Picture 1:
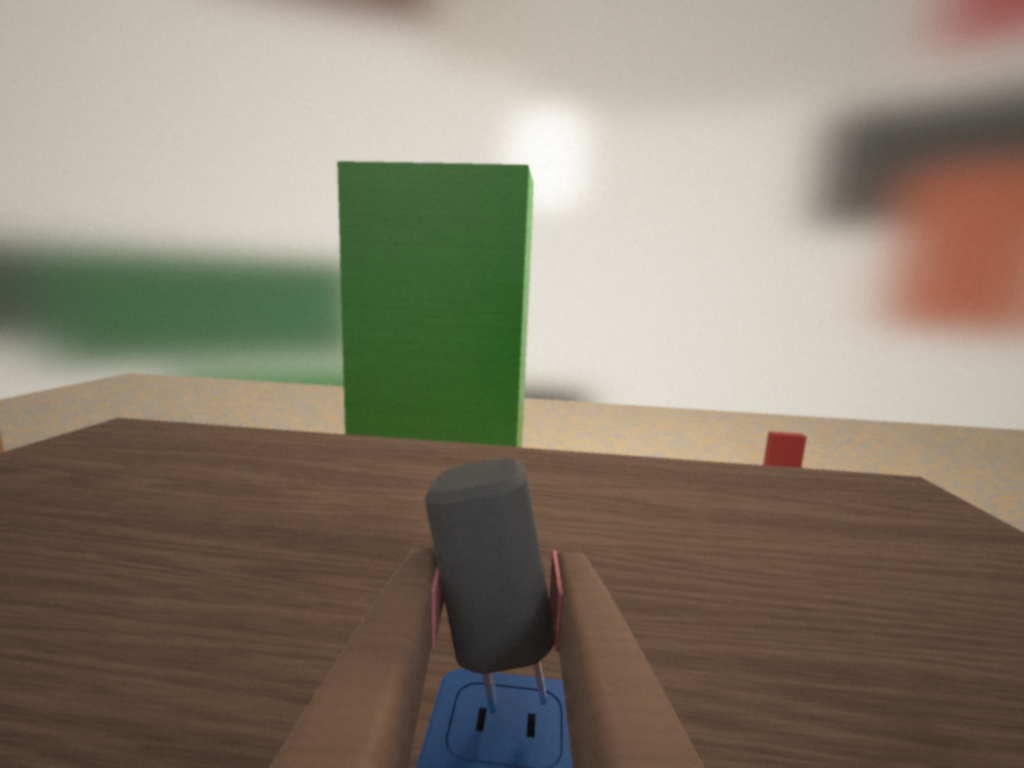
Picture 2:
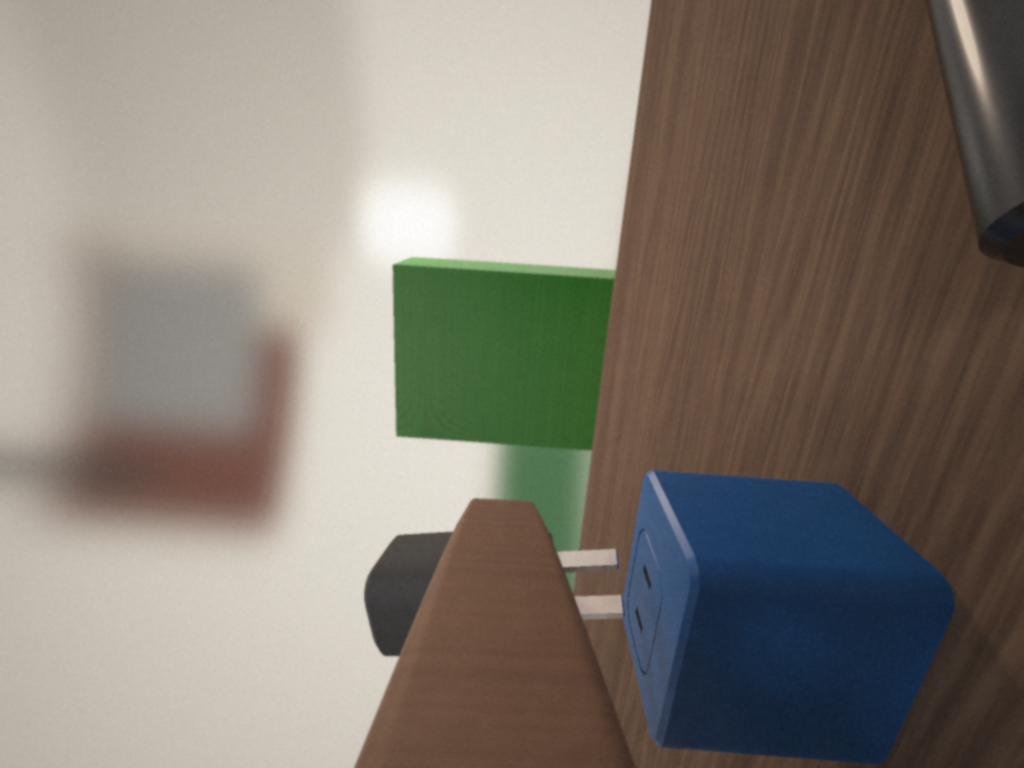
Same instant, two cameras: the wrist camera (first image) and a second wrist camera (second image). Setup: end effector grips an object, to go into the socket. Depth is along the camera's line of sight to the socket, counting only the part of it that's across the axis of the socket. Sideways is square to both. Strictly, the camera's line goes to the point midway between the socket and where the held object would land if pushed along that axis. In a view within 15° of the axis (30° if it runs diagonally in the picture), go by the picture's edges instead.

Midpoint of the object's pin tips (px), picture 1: (518, 700)
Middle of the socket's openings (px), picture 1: (506, 722)
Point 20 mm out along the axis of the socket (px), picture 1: (509, 653)
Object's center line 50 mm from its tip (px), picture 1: (482, 511)
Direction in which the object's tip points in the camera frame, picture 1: [0.18, 0.98, 0.08]
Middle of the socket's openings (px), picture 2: (643, 598)
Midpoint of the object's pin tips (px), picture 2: (621, 583)
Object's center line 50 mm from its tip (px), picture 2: (422, 590)
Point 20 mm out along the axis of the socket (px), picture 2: (558, 592)
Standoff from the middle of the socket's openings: 5.3 mm
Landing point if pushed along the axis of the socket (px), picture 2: (643, 584)
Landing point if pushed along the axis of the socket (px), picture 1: (517, 718)
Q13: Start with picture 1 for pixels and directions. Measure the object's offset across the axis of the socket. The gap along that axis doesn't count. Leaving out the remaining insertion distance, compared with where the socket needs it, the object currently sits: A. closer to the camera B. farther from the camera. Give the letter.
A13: B
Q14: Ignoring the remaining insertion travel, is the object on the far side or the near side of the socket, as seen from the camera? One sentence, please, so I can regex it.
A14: It is on the far side.
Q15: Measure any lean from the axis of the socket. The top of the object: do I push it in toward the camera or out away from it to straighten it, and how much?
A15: In toward the camera, 6.4 degrees
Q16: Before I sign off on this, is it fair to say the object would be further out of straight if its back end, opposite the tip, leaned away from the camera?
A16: Yes
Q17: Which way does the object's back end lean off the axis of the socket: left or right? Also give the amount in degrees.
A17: Left, 12.8°
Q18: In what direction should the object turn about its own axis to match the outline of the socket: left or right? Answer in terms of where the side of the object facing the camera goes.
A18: Left
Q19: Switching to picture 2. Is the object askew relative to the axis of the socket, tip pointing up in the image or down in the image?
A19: Up
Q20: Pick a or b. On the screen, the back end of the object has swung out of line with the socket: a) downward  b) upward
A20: a
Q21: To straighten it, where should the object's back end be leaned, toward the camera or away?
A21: It should be leaned toward the camera.
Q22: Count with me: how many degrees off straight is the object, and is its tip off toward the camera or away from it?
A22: 13.0 degrees, toward the camera.
